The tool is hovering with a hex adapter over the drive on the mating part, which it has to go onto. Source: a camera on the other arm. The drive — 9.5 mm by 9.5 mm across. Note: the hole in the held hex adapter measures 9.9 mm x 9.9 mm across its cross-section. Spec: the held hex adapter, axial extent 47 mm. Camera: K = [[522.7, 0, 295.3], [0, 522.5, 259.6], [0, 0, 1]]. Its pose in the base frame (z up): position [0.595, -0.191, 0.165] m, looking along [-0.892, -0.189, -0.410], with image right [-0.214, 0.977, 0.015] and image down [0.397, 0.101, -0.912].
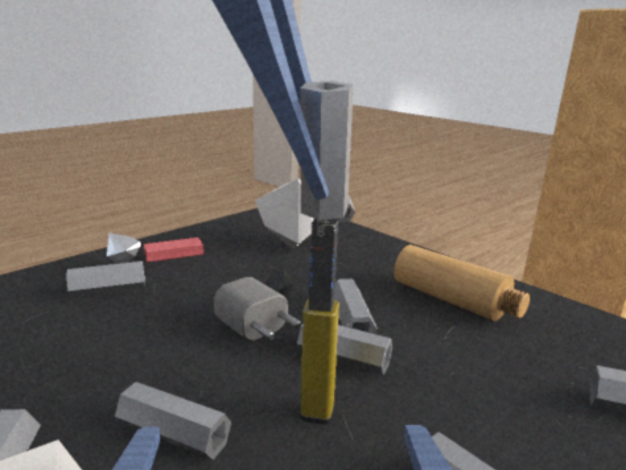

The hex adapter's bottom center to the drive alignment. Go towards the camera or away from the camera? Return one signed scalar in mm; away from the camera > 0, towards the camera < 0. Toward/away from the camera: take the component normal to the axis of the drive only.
-2.0

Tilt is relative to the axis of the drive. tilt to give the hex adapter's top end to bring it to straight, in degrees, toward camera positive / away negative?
-6°

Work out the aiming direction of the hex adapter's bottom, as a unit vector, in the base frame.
[-0.10, 0.00, -1.00]

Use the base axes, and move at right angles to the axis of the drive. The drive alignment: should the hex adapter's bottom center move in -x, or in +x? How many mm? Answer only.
+x, 1.9 mm

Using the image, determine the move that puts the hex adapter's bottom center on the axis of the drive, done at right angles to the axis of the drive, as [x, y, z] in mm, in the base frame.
[1.9, 0.7, 0.0]

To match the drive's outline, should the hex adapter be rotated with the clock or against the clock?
against

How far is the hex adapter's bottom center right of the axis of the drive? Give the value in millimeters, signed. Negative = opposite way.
-0.4

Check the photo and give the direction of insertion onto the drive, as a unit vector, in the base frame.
[0.00, 0.00, -1.00]
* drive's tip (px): (324, 221)
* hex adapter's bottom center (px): (324, 210)
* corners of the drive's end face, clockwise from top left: (315, 216), (338, 218), (335, 226), (310, 224)
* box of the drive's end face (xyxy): [310, 216, 338, 226]
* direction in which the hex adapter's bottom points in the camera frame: [0.01, 0.87, 0.50]
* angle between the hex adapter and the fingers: 23°
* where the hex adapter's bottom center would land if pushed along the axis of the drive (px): (323, 219)
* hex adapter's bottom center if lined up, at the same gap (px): (325, 212)
